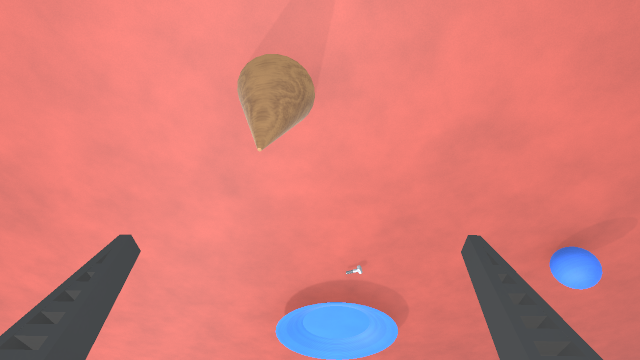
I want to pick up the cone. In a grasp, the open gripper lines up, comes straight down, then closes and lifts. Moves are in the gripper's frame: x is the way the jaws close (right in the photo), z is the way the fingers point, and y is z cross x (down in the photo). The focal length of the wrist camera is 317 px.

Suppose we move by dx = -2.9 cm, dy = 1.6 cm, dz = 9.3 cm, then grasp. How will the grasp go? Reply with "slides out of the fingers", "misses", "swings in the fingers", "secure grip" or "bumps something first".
secure grip

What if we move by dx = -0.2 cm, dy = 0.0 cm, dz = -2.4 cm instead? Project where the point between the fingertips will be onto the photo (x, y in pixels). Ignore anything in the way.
(282, 313)

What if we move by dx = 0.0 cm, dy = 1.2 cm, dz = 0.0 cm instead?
(300, 266)

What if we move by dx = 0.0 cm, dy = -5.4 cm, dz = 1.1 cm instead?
(287, 64)

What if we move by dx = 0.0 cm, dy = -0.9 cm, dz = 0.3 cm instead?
(296, 217)

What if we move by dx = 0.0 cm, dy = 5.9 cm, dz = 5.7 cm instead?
(311, 231)

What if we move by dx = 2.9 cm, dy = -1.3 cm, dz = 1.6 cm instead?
(384, 181)
